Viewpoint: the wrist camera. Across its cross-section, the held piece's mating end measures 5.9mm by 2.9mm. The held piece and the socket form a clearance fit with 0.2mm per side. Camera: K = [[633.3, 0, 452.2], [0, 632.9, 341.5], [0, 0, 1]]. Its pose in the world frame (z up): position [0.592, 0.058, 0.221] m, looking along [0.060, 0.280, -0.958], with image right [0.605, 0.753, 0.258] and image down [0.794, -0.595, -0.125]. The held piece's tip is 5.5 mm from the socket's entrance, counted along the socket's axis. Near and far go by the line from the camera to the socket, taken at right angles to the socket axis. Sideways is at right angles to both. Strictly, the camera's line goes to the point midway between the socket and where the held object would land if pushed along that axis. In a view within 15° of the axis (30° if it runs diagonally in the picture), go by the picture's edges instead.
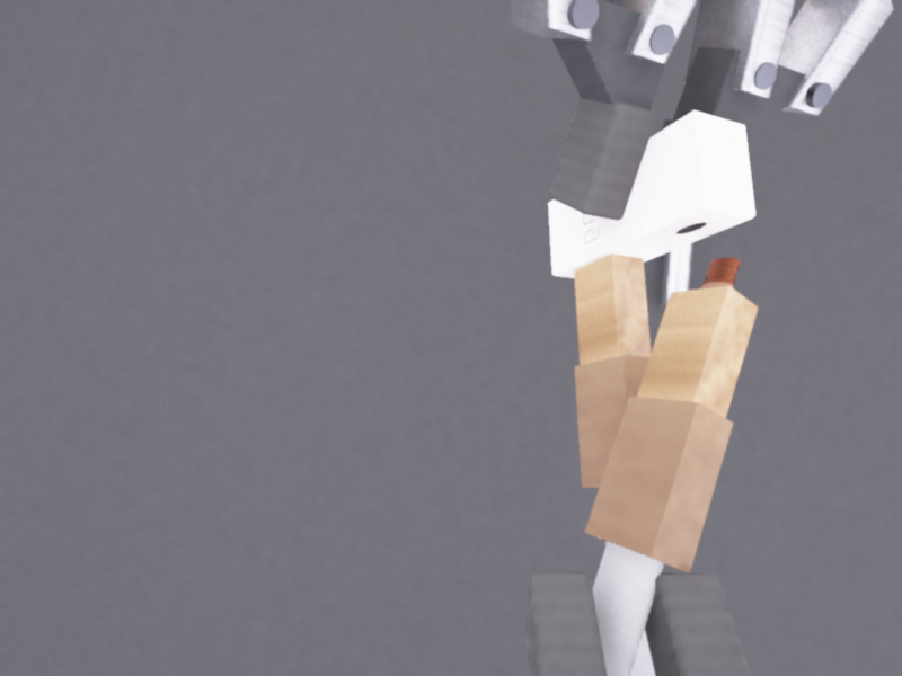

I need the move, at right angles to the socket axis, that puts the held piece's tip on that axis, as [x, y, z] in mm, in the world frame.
[-3.7, -4.7, 0.0]
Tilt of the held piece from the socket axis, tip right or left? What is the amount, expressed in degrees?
right, 20 deg
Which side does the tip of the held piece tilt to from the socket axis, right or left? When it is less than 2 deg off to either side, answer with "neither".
right
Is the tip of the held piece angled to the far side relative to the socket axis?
yes
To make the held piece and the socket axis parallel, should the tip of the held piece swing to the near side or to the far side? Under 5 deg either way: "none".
near side
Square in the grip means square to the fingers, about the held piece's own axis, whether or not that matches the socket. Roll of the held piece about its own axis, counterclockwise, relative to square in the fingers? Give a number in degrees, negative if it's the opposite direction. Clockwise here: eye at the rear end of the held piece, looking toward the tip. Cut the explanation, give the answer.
-32
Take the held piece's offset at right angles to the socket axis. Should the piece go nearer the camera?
Yes
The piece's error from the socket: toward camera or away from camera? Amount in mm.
Away from camera, 3.6 mm.
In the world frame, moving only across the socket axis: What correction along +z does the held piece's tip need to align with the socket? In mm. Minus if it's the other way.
0.0
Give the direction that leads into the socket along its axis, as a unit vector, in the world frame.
[-0.79, 0.62, -0.06]
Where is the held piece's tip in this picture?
(724, 262)
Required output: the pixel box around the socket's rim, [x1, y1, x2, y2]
[675, 222, 707, 234]
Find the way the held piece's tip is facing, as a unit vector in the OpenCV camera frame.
[0.36, -0.91, 0.21]
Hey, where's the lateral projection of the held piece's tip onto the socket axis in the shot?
(694, 260)
